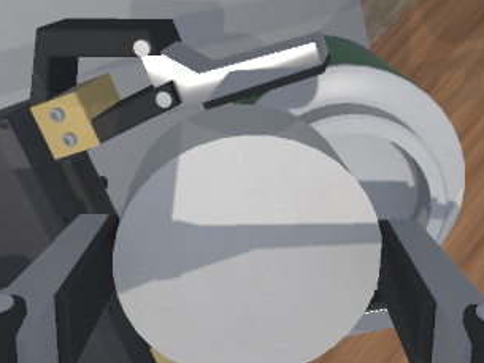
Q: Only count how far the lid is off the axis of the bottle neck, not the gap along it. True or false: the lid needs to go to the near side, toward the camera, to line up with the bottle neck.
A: False

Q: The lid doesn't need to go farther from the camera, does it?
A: Yes, it does.

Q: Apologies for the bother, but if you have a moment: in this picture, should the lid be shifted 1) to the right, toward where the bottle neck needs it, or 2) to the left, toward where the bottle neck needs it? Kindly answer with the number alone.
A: 1

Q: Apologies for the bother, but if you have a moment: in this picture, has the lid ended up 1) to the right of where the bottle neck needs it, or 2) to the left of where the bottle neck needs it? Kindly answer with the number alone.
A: 2

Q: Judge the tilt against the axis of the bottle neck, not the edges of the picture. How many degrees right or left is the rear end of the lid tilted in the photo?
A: 6° right.
